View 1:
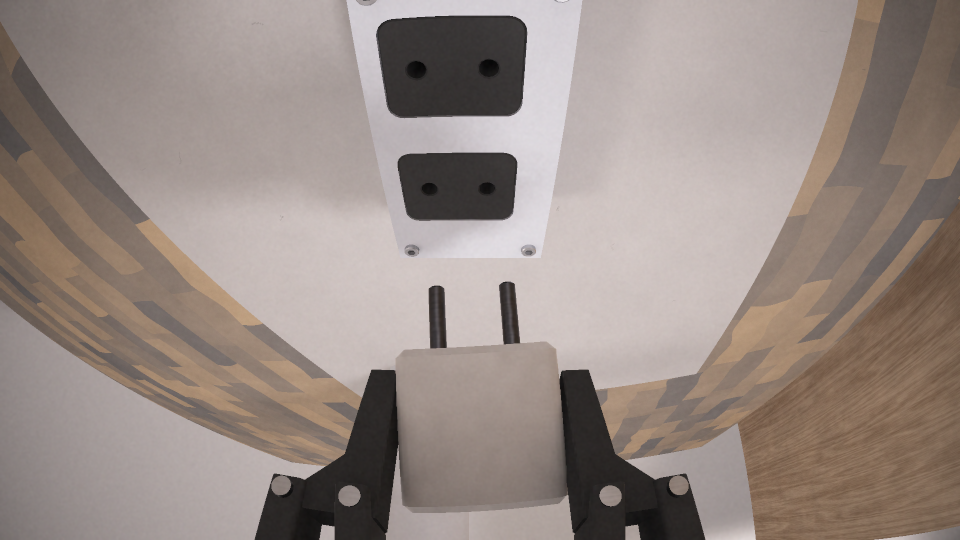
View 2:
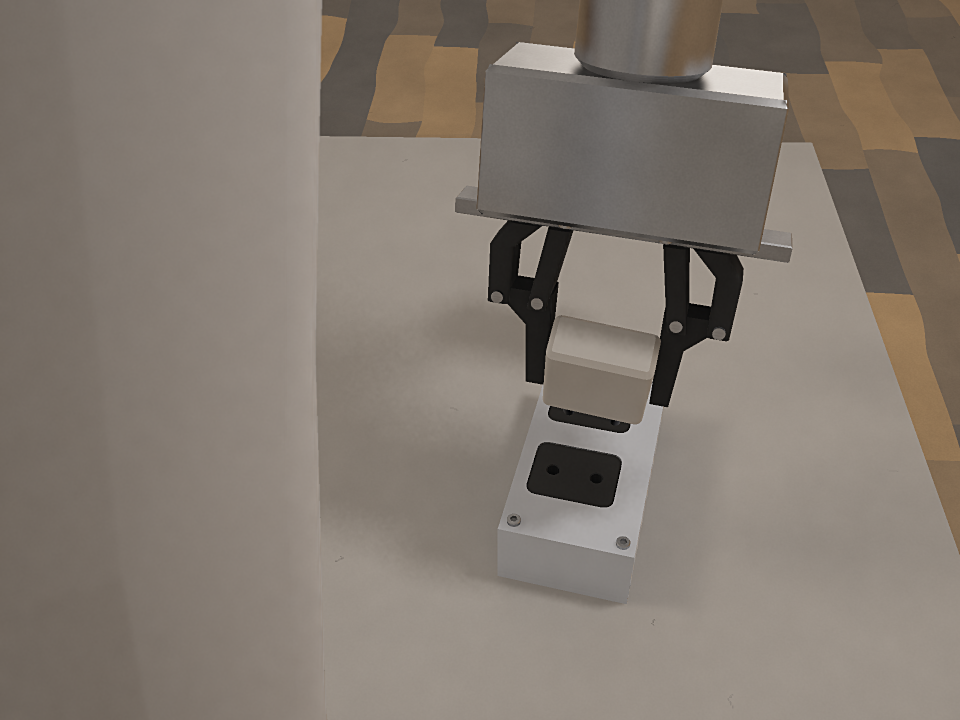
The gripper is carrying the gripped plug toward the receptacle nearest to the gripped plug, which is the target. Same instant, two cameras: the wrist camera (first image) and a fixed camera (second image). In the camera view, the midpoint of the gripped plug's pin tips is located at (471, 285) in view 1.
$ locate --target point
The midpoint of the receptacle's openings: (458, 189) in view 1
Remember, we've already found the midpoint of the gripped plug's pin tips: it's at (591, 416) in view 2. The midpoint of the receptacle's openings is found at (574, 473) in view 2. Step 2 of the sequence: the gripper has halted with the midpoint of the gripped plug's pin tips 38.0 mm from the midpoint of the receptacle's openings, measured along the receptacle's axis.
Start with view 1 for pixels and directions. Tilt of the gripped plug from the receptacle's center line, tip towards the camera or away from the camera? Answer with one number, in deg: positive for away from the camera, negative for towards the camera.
-15.8
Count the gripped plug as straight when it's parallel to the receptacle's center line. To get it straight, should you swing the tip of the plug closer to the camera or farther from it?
farther
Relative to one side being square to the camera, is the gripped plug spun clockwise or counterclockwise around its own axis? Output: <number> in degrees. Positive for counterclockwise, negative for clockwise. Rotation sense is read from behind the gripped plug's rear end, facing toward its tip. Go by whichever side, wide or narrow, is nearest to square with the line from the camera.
-0.4
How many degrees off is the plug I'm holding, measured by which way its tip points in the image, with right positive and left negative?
-4.4°
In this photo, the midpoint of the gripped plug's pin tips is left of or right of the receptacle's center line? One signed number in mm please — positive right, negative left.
5
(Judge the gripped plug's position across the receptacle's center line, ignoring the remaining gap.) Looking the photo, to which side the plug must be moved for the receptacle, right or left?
Left
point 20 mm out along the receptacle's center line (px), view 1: (455, 234)
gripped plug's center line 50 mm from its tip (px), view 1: (483, 475)
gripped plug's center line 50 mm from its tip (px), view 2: (602, 354)
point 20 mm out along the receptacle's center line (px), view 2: (577, 443)
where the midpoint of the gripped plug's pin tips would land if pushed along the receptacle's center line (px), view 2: (585, 476)
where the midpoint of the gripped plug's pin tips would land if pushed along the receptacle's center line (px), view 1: (473, 189)
